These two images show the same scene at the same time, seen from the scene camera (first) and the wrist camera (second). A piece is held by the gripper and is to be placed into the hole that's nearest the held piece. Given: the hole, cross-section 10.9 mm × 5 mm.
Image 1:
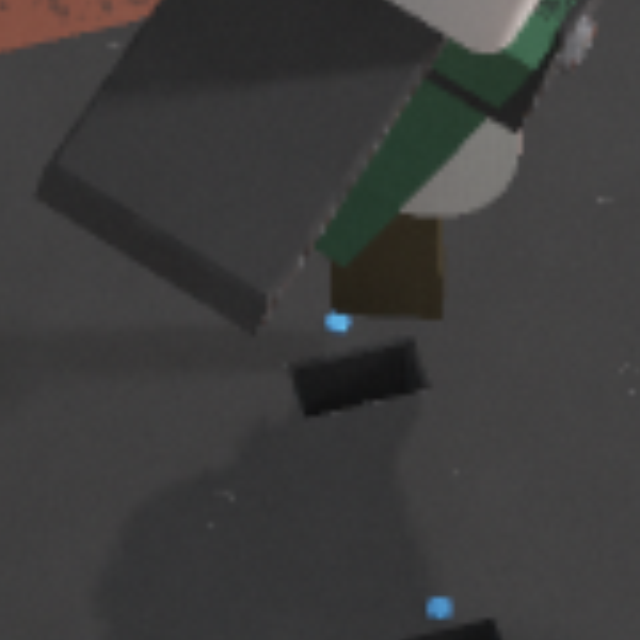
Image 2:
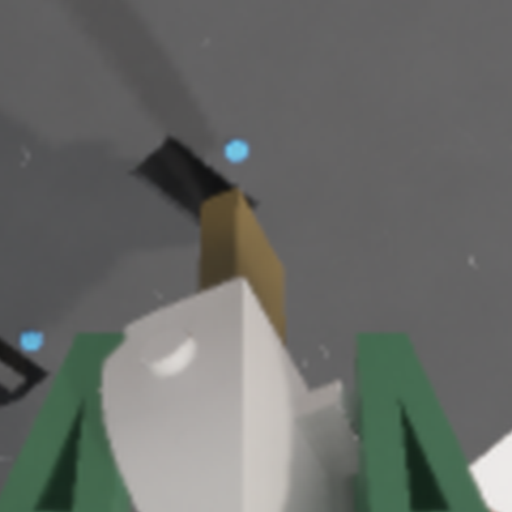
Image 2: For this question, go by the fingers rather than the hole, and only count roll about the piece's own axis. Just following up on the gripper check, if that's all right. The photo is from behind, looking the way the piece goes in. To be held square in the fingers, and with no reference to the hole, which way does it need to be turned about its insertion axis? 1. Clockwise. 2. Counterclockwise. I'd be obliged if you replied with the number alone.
1

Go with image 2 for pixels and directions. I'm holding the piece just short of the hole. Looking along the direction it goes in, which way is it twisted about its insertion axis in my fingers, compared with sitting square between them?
Counterclockwise

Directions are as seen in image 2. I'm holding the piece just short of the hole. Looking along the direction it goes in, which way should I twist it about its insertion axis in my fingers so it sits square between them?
Clockwise

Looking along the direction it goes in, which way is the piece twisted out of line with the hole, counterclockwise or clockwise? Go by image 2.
It's twisted 21° clockwise out of line.

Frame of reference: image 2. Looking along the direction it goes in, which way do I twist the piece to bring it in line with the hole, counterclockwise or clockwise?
Twist it 21° counterclockwise.

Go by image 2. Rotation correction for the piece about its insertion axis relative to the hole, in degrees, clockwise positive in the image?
-21

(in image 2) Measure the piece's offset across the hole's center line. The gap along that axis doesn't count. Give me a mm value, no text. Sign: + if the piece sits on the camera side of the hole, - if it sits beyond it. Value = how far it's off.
-1.0

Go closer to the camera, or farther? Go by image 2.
Closer.

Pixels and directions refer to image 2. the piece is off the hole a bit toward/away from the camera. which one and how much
away, 1.0 mm

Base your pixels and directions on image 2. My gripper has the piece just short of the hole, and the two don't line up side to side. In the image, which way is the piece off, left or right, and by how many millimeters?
Right, 4.0 mm

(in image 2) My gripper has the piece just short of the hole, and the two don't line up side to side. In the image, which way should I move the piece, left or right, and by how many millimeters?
Left, 4.0 mm

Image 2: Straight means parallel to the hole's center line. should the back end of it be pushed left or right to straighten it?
right

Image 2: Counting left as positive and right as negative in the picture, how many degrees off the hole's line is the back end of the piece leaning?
3°

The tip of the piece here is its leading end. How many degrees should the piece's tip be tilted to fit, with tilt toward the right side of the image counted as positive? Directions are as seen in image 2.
-3°
